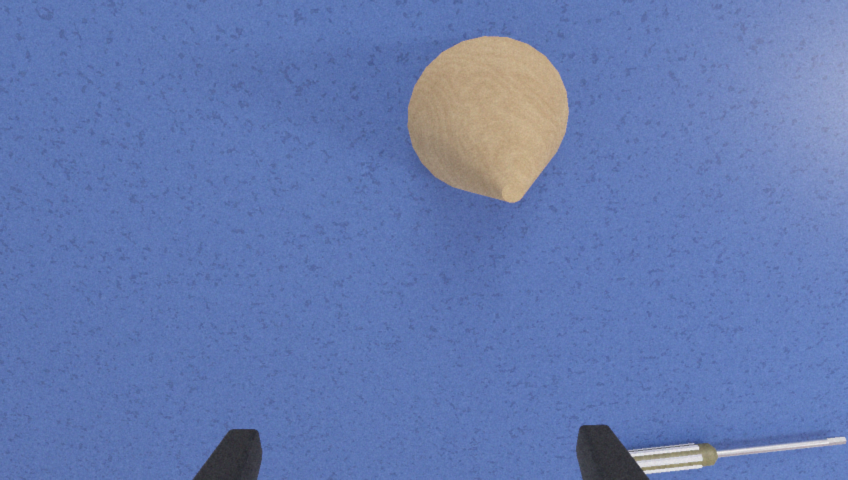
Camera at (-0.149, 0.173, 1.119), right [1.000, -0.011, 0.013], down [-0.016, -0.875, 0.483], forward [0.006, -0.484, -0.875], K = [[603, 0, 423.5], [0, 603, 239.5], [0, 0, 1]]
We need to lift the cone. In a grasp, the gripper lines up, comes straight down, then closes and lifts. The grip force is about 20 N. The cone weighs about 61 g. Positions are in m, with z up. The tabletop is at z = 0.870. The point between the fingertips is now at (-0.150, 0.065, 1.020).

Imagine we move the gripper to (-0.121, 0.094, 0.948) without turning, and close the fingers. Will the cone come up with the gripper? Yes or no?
No

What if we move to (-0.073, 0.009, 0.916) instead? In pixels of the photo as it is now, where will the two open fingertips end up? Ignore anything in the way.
(513, 343) and (683, 342)

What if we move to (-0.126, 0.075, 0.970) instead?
(373, 285) and (620, 283)

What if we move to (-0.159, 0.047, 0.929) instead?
(296, 290) and (490, 288)

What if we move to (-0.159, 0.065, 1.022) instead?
(217, 452) and (540, 448)

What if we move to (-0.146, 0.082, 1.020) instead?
(266, 386) and (603, 382)

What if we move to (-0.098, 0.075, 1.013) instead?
(484, 386) and (796, 383)
